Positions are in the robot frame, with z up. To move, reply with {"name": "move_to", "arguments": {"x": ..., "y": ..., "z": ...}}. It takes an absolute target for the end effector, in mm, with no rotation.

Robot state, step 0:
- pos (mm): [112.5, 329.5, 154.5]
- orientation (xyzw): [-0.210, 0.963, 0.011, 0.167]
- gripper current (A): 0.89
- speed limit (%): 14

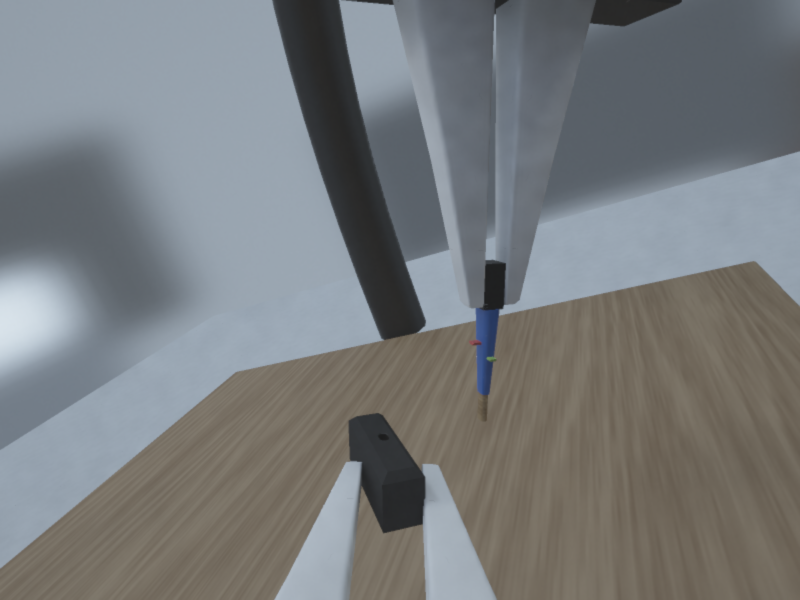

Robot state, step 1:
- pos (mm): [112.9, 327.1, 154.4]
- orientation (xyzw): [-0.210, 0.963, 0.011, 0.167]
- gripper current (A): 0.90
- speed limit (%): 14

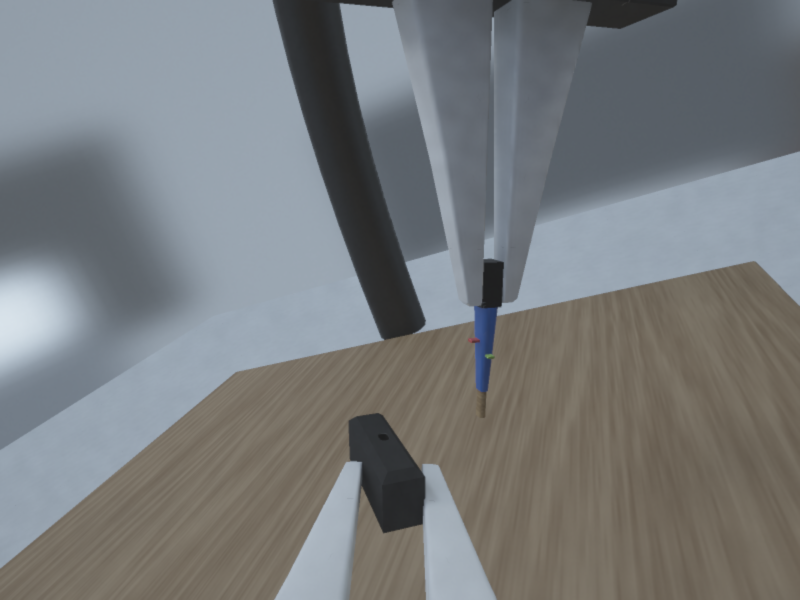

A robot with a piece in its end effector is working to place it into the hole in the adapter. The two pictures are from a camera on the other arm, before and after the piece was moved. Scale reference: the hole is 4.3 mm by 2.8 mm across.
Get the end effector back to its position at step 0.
{"name": "move_to", "arguments": {"x": 112.5, "y": 329.5, "z": 154.5}}
